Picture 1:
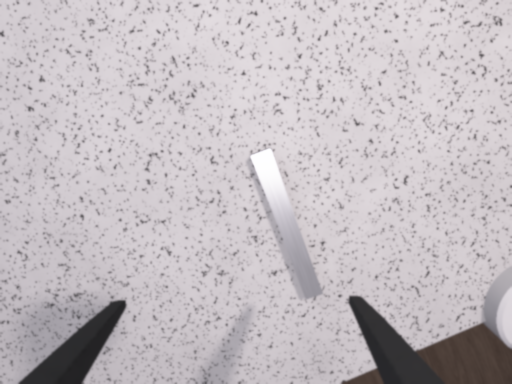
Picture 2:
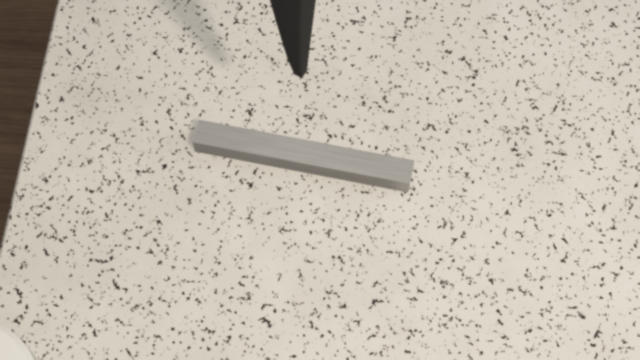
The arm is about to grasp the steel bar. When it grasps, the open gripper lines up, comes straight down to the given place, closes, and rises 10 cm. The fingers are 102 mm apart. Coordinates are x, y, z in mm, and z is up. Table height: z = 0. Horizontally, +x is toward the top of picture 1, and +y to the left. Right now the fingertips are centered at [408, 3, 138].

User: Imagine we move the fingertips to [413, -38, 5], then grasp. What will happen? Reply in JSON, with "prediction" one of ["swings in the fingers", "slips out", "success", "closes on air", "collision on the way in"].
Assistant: {"prediction": "success"}
